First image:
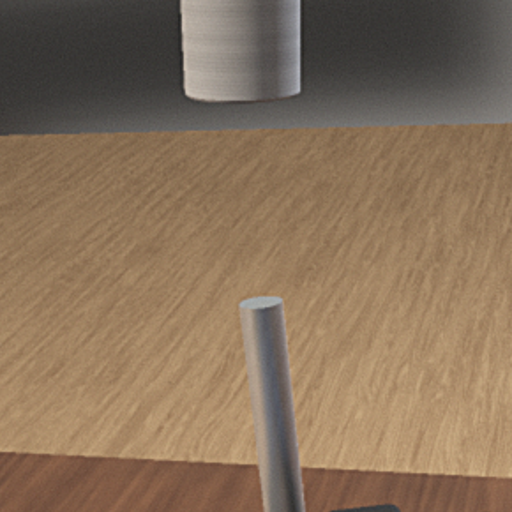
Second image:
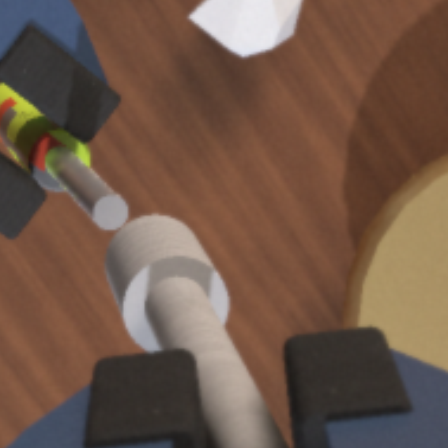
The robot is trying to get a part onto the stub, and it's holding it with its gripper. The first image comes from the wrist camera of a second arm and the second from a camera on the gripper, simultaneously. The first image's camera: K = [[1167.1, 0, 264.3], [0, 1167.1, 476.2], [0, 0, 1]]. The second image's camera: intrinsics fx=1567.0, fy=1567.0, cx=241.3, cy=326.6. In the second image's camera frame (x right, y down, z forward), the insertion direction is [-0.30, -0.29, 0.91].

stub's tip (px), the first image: (260, 302)
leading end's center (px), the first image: (242, 94)
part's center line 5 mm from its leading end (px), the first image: (241, 46)
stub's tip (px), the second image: (110, 212)
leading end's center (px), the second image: (153, 261)
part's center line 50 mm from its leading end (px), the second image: (224, 405)
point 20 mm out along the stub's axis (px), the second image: (144, 247)
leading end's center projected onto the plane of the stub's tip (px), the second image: (113, 220)
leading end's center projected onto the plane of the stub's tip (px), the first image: (265, 299)
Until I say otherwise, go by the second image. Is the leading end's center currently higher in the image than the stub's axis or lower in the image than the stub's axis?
lower
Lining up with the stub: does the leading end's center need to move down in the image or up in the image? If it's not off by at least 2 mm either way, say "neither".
neither
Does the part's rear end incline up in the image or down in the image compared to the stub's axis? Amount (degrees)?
down, 1.7°
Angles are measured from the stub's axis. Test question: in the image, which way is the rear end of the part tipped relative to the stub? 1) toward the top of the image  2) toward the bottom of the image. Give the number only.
2
